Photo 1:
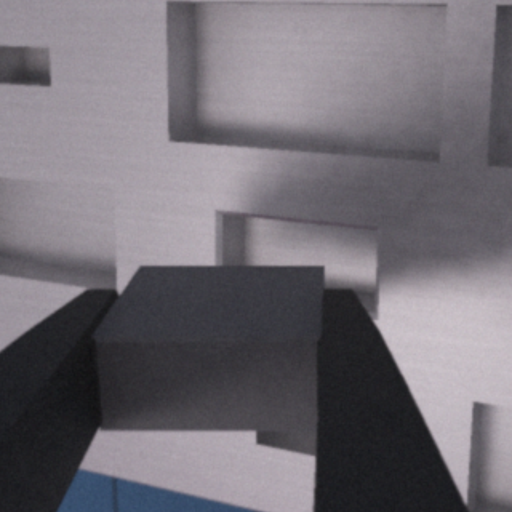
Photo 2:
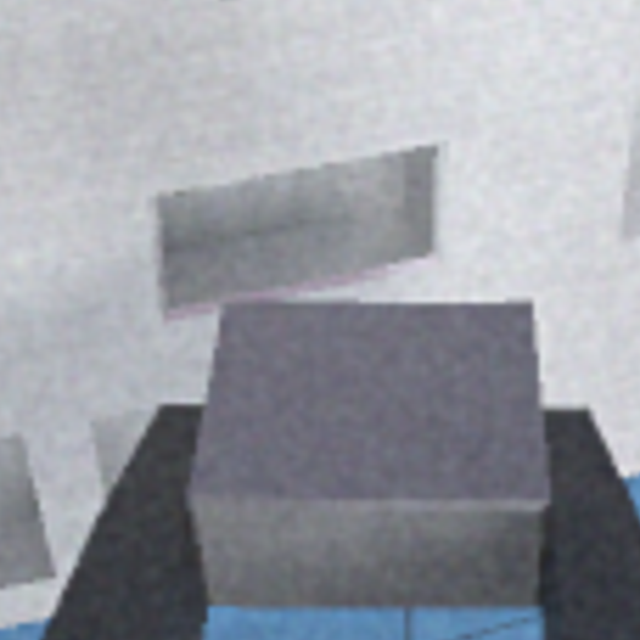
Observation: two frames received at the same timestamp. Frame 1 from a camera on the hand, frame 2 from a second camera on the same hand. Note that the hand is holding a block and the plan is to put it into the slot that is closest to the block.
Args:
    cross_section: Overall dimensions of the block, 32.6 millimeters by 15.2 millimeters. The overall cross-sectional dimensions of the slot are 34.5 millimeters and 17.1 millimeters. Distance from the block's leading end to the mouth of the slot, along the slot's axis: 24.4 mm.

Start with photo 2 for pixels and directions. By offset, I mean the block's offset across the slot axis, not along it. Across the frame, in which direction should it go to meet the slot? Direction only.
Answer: left
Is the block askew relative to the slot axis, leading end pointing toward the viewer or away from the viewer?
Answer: away
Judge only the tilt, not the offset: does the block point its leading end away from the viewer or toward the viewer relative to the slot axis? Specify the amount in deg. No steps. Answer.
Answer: 10 degrees away
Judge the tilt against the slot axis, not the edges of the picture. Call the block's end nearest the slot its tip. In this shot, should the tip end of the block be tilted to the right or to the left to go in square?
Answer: It should be tilted to the left.
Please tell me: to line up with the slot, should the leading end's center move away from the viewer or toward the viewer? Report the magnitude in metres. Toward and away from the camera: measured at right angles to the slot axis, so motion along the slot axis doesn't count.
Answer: 0.0006 m away
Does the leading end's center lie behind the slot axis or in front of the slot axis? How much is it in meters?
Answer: 0.0006 m in front
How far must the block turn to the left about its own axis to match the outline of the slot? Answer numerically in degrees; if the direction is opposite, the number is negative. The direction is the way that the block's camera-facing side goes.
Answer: -1
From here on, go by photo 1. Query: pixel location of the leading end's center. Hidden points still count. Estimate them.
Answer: (234, 304)
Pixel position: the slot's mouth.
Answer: (294, 263)
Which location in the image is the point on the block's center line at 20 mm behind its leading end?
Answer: (218, 353)
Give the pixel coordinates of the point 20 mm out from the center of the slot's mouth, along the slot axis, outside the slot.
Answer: (252, 291)
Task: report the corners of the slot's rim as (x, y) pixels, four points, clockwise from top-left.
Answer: (219, 215), (376, 232), (373, 314), (220, 292)
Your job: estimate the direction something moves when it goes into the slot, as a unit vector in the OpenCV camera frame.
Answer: [0.34, -0.18, 0.92]
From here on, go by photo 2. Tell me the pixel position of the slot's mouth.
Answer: (303, 233)
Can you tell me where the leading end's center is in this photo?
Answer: (379, 353)
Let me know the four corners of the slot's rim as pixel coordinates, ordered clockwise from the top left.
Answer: (158, 202), (439, 149), (436, 260), (170, 314)
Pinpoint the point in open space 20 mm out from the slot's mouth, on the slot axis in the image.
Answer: (353, 339)
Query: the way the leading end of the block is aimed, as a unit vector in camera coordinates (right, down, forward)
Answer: [0.00, -0.52, 0.85]
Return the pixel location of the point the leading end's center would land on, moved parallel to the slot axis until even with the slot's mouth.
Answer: (316, 223)
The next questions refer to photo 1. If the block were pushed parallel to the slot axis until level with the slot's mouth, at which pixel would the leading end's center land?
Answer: (287, 268)
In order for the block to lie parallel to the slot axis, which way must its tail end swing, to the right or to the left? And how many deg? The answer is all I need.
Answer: 20 degrees left
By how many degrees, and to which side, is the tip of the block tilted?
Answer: 20° to the left
